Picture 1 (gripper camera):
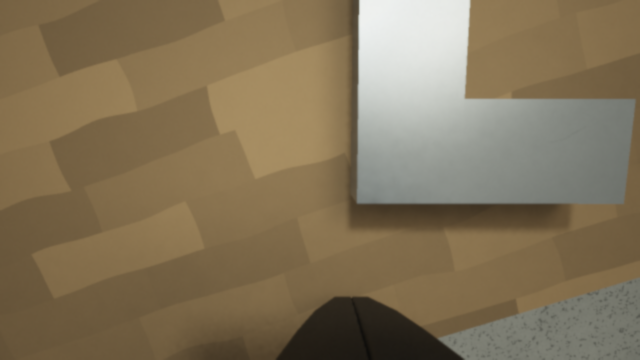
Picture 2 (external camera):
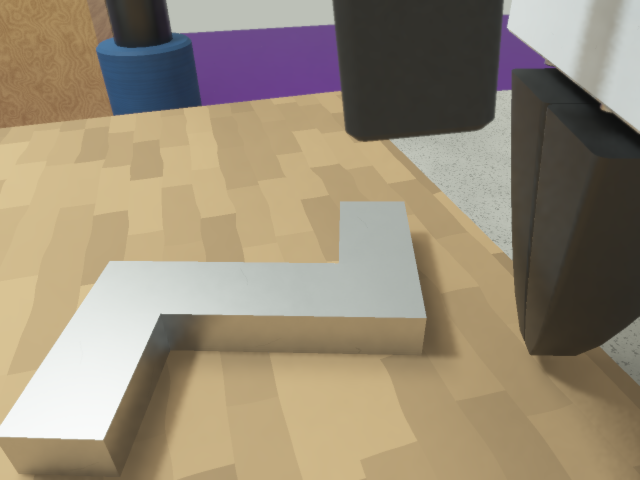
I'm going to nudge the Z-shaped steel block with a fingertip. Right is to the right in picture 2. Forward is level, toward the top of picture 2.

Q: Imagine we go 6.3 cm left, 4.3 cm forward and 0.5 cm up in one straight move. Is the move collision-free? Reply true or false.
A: false
